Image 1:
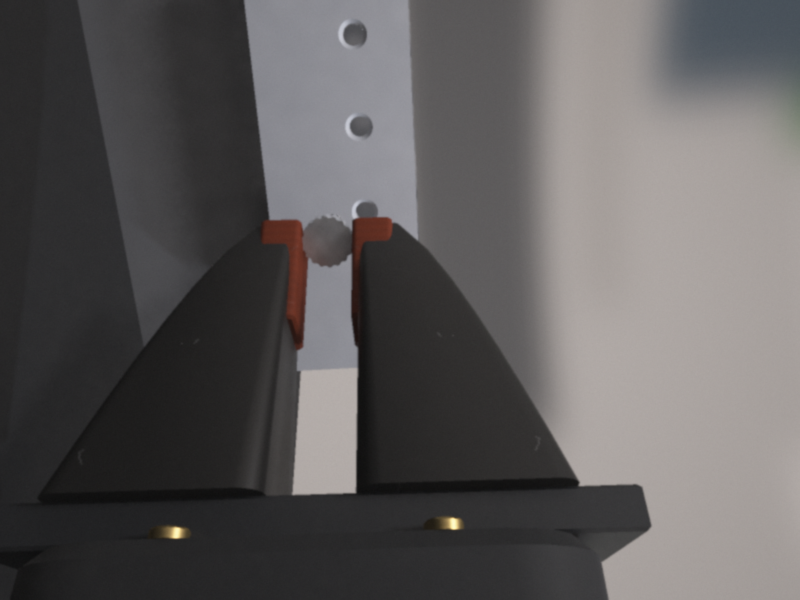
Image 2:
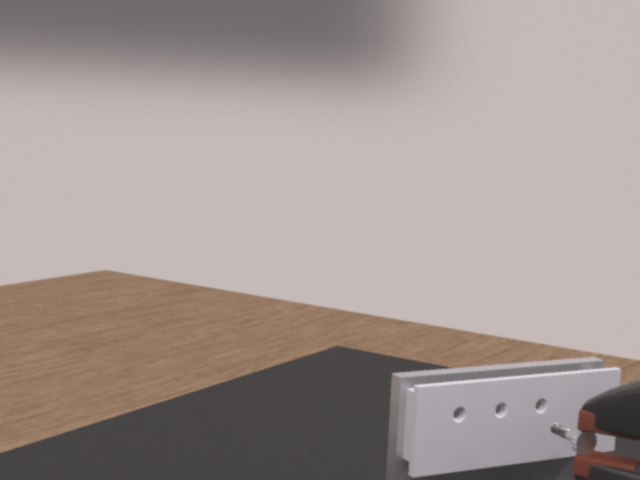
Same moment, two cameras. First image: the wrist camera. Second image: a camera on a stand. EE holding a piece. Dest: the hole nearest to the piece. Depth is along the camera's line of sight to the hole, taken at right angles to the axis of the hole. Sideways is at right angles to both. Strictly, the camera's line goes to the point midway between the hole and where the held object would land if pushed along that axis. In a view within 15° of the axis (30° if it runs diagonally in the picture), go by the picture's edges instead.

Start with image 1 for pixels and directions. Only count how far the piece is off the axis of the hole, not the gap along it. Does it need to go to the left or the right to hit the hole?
right

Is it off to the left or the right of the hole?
left

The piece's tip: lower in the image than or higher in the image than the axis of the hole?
lower

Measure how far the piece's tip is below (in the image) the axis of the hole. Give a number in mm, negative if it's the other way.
1.0

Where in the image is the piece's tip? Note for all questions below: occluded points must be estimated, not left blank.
(334, 223)

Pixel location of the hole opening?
(364, 212)

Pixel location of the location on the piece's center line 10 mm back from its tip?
(330, 233)

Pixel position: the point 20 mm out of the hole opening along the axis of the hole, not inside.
(361, 230)

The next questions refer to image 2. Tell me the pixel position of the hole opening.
(541, 406)

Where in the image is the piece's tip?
(554, 427)

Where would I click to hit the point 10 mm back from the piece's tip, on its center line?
(571, 435)

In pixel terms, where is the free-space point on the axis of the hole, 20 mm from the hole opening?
(576, 421)

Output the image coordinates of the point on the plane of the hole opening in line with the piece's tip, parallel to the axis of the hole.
(541, 422)

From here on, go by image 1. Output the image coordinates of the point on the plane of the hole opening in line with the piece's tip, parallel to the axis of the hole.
(337, 216)
